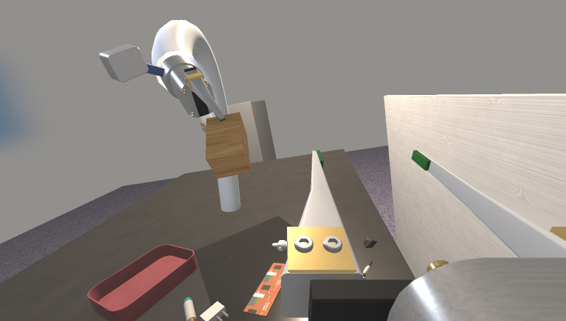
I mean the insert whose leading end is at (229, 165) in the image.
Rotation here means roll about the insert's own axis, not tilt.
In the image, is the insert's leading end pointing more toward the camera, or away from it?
toward
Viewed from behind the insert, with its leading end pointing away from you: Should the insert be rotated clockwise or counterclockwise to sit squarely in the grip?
counterclockwise
